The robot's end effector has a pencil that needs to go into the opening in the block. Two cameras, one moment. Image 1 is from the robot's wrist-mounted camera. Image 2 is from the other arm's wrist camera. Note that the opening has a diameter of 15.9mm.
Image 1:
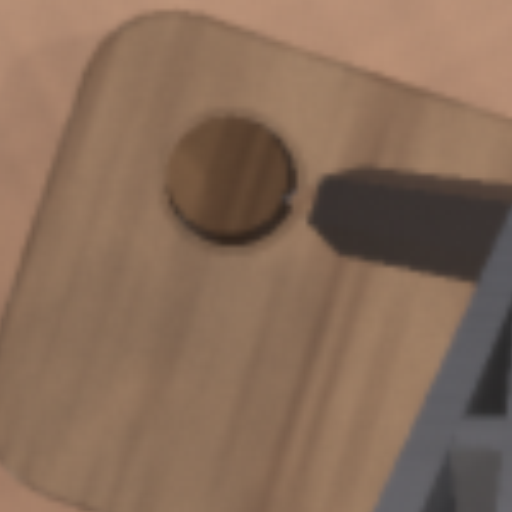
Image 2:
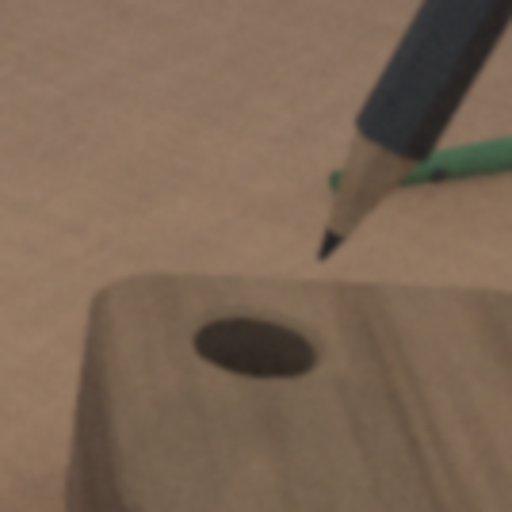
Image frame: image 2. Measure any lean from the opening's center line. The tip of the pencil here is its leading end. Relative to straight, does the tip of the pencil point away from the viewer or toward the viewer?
toward

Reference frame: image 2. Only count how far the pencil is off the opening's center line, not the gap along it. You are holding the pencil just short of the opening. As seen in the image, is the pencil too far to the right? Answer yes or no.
Yes

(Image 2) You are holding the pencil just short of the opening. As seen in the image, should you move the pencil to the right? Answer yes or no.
No

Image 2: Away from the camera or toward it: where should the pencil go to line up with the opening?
Toward it
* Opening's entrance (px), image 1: x=231, y=181
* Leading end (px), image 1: x=287, y=199
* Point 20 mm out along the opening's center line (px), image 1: x=236, y=188
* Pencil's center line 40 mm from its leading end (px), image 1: x=450, y=227
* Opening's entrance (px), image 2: x=255, y=341
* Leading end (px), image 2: x=320, y=259
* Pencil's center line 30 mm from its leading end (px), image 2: x=446, y=46
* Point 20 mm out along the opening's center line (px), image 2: x=282, y=202
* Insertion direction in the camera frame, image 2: [-0.04, 0.83, 0.56]
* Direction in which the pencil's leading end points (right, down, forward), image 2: [-0.38, 0.81, 0.45]
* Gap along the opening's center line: 12 mm
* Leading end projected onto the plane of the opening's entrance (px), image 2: x=303, y=341
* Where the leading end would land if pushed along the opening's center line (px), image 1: x=282, y=194
